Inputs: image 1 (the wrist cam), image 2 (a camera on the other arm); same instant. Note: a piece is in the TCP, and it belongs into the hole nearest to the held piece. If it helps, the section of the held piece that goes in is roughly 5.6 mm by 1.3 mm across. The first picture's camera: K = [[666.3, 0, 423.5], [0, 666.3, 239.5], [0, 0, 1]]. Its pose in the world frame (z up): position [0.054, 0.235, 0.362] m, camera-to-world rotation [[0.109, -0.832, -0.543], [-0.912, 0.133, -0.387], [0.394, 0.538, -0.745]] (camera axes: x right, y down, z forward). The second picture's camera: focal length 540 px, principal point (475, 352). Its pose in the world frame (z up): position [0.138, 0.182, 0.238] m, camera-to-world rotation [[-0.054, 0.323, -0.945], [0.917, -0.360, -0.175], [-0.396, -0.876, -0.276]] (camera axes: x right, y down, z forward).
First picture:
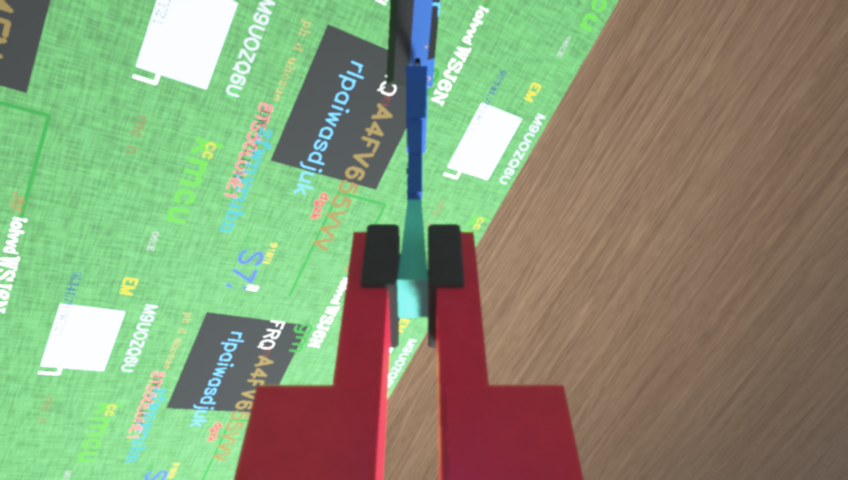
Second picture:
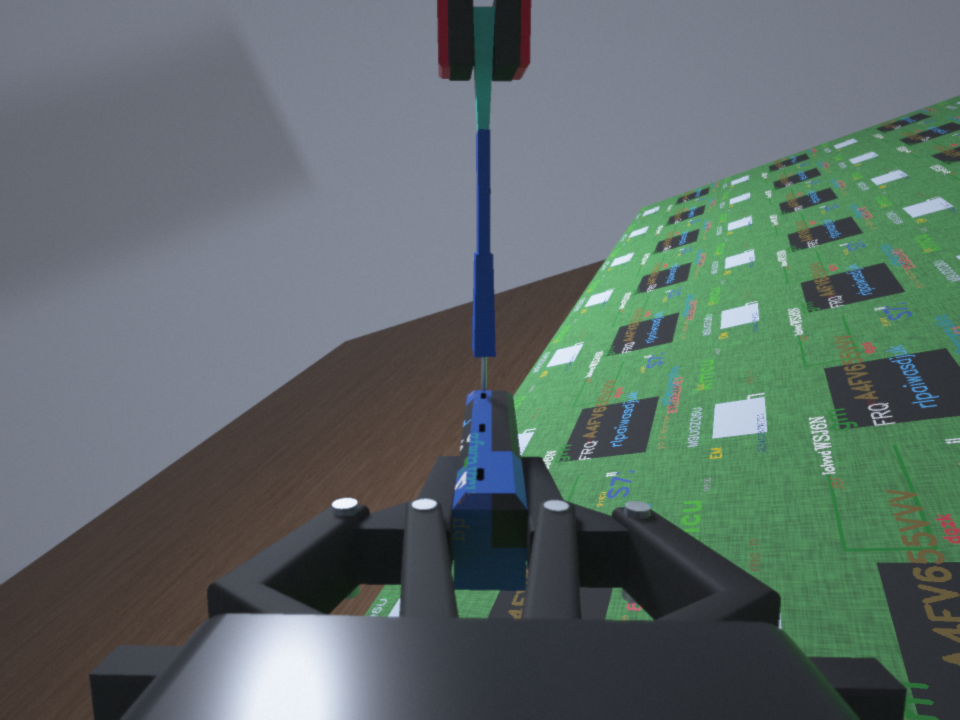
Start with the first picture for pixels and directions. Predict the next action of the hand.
Turn the piece 5 deg clockwise, as seen from its back end. Then push it straight in.
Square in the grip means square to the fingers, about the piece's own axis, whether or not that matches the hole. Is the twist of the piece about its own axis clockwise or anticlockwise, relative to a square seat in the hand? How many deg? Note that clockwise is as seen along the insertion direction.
0 deg
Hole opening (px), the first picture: (417, 67)
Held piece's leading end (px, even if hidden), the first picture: (417, 70)
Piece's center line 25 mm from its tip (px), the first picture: (416, 107)
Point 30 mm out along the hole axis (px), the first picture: (416, 112)
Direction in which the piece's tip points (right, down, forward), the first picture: [0.00, -0.62, 0.79]
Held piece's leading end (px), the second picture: (483, 389)
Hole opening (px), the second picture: (483, 395)
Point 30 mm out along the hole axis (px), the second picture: (483, 297)
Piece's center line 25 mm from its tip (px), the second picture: (483, 308)
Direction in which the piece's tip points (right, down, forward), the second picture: [0.01, 0.97, 0.24]
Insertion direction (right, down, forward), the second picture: [0.00, 0.97, 0.24]
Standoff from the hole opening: 2.0 mm
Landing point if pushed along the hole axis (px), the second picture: (483, 395)
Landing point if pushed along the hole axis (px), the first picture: (417, 67)
